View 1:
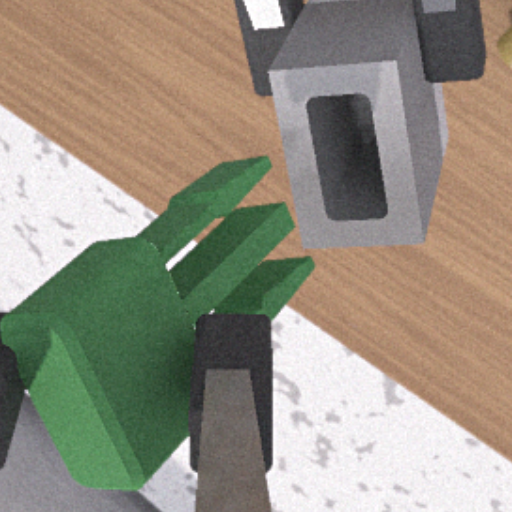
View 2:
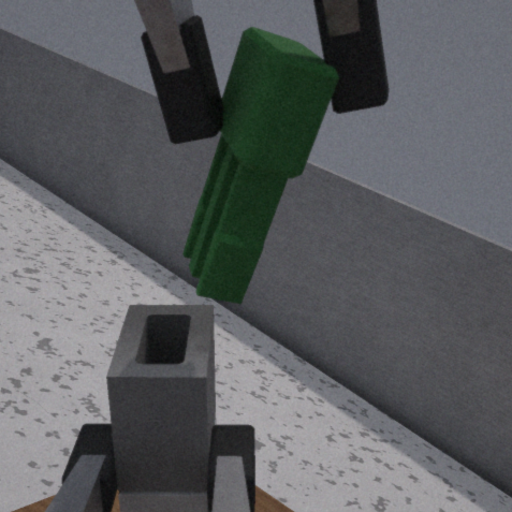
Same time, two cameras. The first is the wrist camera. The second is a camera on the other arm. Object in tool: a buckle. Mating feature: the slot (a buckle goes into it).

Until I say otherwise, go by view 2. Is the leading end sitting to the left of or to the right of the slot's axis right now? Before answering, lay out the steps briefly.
Leading end at (210, 277), slot at (164, 337)
Gap along the axis ≈ 11.1 mm
Pushed straight in, it lands at (212, 333)
Its miss has a component of 47.7 px right
Scale that way ≈ 5.61 px/mm
Offset = 47.7 / 5.61 = 8.5 mm
Answer: Right
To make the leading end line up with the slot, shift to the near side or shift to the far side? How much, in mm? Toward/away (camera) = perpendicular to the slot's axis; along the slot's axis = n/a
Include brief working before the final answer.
View 2: leading end at (210, 277), slot at (164, 337)
View 1: leading end at (267, 215), slot at (347, 158)
Let g be the gap along the axis, d the offset away from view 2's camera, and s the offset to the right in view 2
s ≈ 8.5 mm
In view 2 it looks 9.9 mm out along the axis: 0.87 g + 0.49 d - 0.02 s = 9.9
In view 1 it looks -6.8 mm across the axis (right is positive): 0.53 d - 0.85 s = -6.8
Solving: g = 11.1 mm, d = 0.8 mm
Answer: 0.8 mm to the near side
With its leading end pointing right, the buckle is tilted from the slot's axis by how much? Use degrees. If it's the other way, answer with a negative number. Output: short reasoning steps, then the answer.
Leading end at (210, 277)
30 mm back along its center line: (269, 109)
If it were straight, that would be at (206, 99)
The difference has a component of 61.9 px right
At about 6.48 px/mm, that's 61.9 / 6.48 = 9.6 mm
Its tail end leans asin(9.6 / 30) = 19° that way, so its leading end points left
Answer: -19
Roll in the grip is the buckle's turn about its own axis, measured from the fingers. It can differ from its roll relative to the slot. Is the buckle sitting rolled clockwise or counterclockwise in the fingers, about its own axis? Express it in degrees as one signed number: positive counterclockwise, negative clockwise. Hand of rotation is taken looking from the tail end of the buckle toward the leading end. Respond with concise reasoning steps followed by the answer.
Across its leading end, its midline runs from (189, 273) to (231, 281)
Square in the fingers, that would run from (190, 268) to (231, 286)
So it's rolled about 27° counterclockwise
Answer: 27
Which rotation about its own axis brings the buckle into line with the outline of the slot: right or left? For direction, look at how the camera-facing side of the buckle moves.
Left
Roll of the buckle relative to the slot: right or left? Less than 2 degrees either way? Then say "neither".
Right
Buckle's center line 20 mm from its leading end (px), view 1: (175, 303)
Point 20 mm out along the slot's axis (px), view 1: (318, 238)
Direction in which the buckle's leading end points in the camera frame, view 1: [0.53, -0.44, 0.73]
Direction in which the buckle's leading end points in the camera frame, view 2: [-0.31, 0.84, 0.44]
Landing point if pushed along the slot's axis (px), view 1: (286, 173)
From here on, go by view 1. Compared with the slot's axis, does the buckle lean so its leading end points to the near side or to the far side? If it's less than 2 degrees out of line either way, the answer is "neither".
Near side
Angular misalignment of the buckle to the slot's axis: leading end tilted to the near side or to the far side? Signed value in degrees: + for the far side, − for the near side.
-10
